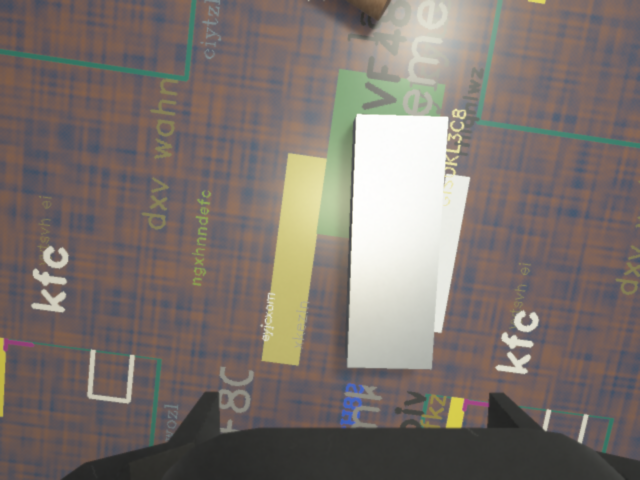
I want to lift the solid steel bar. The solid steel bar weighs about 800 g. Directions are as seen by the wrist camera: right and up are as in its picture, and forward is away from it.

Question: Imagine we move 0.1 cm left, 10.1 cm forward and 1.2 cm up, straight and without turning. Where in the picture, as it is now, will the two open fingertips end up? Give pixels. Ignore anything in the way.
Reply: (267, 307) and (405, 307)

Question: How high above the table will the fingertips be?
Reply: 0.7 cm

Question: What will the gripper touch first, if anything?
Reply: The solid steel bar
